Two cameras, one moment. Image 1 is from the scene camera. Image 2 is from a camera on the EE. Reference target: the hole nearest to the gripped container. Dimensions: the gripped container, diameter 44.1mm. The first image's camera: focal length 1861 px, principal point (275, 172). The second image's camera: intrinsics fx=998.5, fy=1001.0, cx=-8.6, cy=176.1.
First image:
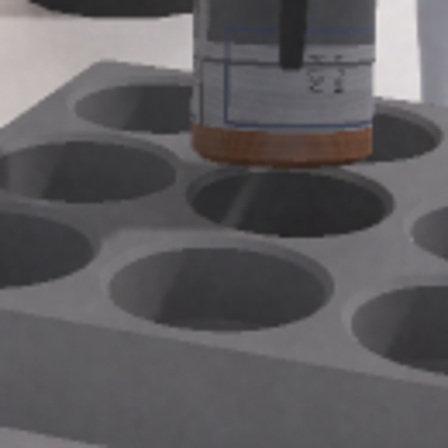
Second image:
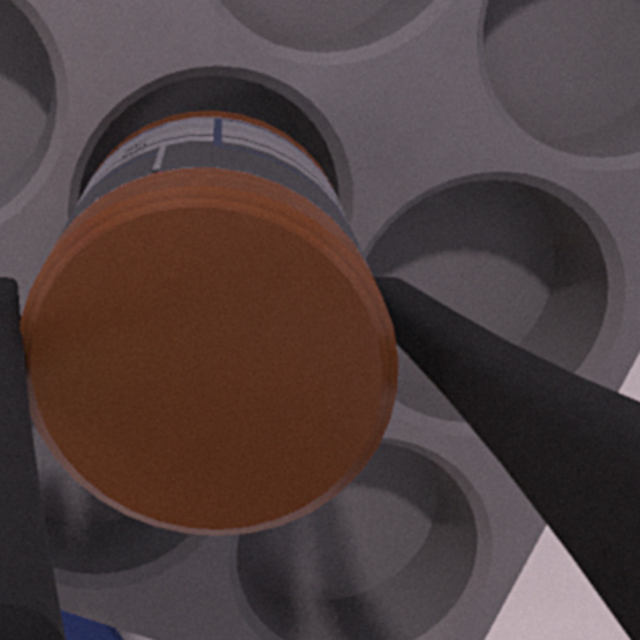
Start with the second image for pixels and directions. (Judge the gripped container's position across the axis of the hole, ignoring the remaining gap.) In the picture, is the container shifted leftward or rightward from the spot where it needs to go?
It's shifted leftward.
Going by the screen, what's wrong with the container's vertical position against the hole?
It's low
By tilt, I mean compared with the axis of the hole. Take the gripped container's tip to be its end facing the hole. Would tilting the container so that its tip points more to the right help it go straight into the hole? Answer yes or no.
no
